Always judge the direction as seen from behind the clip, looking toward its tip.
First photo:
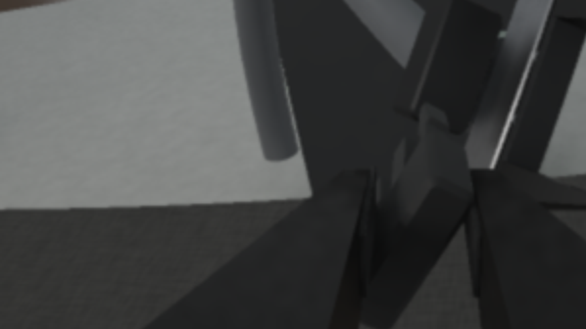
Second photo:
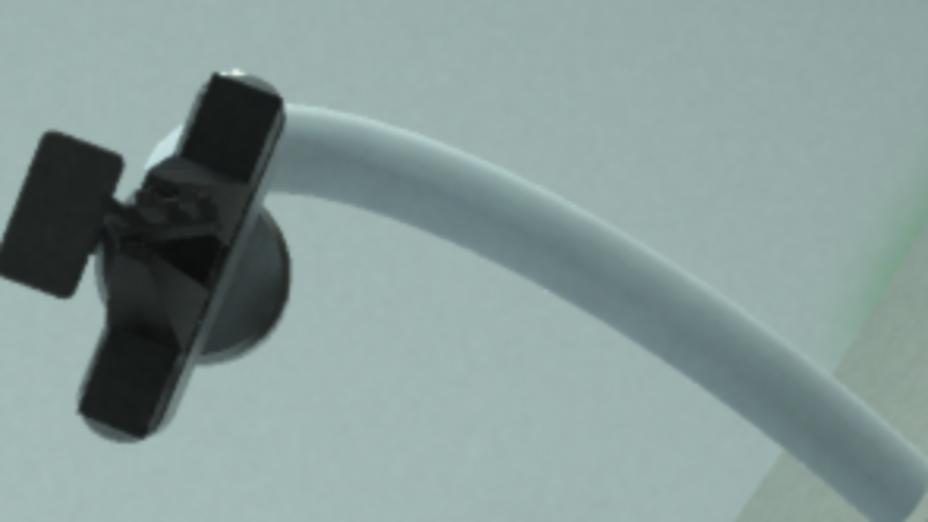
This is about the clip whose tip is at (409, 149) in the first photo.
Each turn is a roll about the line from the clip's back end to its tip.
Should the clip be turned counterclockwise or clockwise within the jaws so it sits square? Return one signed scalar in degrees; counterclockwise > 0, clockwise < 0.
30
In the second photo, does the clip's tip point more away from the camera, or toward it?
Toward
